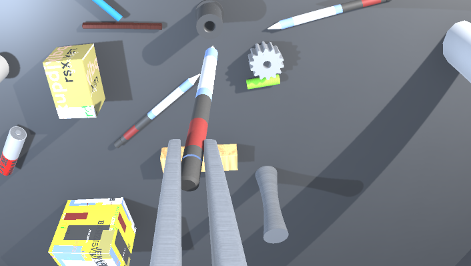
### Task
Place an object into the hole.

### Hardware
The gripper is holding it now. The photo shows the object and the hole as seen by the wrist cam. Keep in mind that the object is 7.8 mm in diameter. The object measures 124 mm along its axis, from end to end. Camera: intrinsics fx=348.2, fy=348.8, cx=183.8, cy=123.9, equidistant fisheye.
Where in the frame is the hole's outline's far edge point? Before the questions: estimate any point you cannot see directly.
(209, 31)
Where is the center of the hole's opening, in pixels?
(209, 26)
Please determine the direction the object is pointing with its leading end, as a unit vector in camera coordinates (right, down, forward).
[0.14, -0.57, 0.81]
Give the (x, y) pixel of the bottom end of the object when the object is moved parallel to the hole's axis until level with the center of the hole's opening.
(211, 24)
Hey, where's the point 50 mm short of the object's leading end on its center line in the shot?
(206, 82)
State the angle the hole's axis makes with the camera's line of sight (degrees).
19°
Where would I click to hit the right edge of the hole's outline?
(215, 26)
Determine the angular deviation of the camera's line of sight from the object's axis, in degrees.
23°
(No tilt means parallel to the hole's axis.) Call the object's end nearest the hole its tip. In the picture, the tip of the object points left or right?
right
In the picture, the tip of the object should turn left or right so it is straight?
left
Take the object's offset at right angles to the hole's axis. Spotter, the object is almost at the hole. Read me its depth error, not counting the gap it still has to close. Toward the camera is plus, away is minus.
+1.4 mm
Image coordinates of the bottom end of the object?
(212, 46)
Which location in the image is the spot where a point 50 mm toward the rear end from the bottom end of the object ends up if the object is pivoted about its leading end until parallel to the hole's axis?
(214, 83)
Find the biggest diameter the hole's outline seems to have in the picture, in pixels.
11 px
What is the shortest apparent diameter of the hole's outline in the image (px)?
10 px
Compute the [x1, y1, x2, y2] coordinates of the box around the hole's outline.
[204, 21, 215, 31]
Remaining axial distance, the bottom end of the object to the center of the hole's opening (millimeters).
42.8 mm
